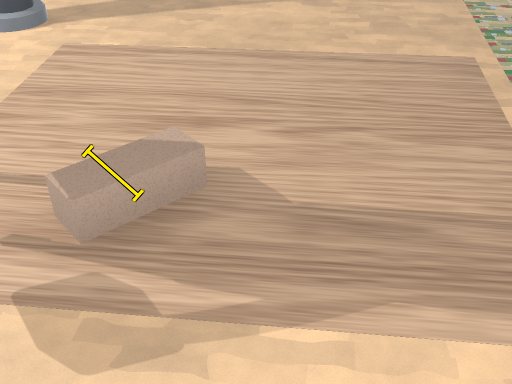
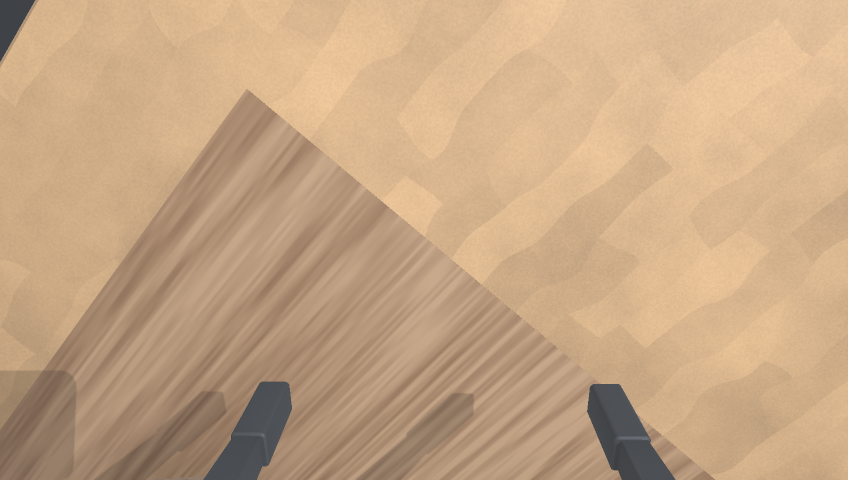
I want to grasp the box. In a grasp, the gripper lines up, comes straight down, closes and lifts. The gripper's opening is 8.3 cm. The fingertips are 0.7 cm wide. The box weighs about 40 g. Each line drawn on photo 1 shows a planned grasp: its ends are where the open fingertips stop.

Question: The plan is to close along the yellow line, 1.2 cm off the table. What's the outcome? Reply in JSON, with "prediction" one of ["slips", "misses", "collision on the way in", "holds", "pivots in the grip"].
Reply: {"prediction": "collision on the way in"}
